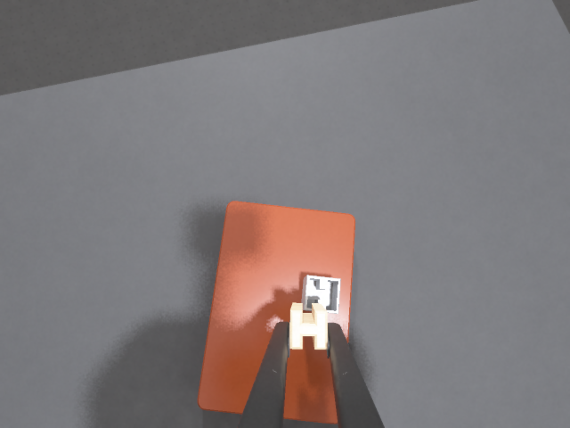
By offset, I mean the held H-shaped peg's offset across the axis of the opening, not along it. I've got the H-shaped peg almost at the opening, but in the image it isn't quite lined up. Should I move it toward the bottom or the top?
top

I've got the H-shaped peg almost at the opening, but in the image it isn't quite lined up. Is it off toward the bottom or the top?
bottom

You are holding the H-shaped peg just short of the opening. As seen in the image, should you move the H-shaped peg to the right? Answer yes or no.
Yes

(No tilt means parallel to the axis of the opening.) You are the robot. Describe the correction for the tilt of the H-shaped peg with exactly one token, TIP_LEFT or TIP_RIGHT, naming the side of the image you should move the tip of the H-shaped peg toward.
TIP_LEFT

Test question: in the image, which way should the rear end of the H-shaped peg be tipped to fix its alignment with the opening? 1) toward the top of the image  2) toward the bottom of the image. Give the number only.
1

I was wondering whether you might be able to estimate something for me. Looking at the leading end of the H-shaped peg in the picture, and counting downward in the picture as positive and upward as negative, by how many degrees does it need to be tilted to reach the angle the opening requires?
+4°

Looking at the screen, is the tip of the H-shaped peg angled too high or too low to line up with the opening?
Too high

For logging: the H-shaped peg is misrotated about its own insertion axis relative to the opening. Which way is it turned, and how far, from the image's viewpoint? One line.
counterclockwise 5 degrees

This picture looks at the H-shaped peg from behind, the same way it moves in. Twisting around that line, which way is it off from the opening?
Counterclockwise.
